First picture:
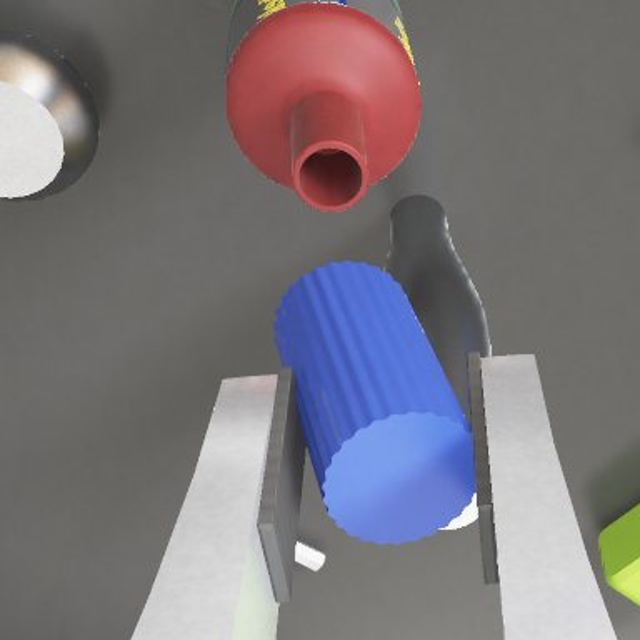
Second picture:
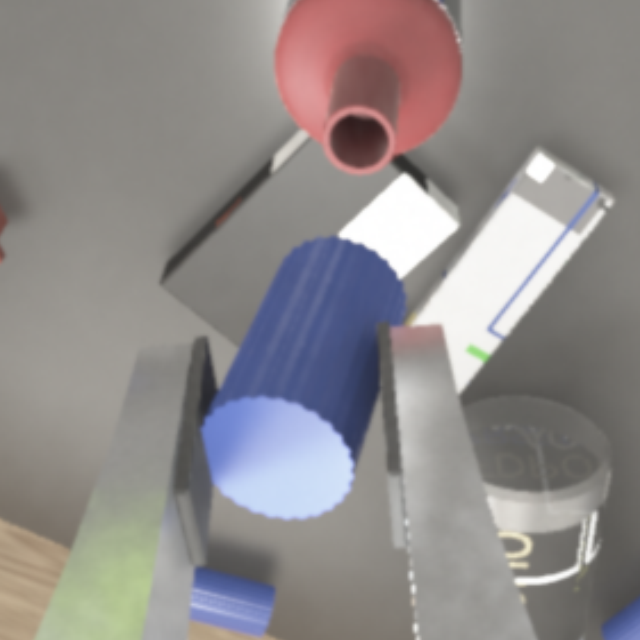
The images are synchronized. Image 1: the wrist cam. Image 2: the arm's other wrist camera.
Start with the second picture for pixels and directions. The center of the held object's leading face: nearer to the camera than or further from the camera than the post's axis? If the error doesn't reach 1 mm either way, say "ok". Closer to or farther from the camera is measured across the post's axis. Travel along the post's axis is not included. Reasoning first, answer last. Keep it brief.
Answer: The second picture: leading end at (341, 294), post at (359, 141)
The first picture: leading end at (342, 323), post at (331, 177)
Let g be the gap along the axis, d the offset away from the second picture's camera, and s the offset to the right in the second picture
s ≈ 0.3 mm
In the second picture it looks 18.1 mm out along the axis: 0.43 g + 0.9 d = 18.1
In the first picture it looks 16.5 mm out along the axis: 0.42 g - 0.9 d - 0.13 s = 16.5
Solving: g = 40.8 mm, d = 0.6 mm
Answer: ok

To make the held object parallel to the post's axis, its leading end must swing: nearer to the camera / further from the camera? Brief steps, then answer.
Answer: If it were straight, the held object would be seen about 33° from end-on
It's seen about 36° from end-on
Its rear end leans 36 - 33 = 3° further from the camera, so its leading end points nearer to the camera
Answer: further

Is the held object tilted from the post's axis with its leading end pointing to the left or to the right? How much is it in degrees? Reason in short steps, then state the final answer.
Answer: Leading end at (341, 294)
30 mm back along its center line: (276, 455)
If it were straight, that would be at (320, 456)
The difference has a component of 43.6 px to the left
At about 9.96 px/mm, that's 43.6 / 9.96 = 4.4 mm
Its rear end leans asin(4.4 / 30) = 8° that way, so its leading end points to the right
Answer: 8° right

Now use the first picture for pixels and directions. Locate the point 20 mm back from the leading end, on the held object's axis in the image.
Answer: (380, 419)

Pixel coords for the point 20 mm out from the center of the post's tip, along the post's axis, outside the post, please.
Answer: (337, 244)

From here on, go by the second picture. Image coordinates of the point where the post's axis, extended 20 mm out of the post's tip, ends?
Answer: (350, 207)

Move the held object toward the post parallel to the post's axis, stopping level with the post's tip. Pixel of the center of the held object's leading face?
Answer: (360, 145)

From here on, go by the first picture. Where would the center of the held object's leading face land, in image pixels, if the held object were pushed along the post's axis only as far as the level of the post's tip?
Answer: (329, 173)
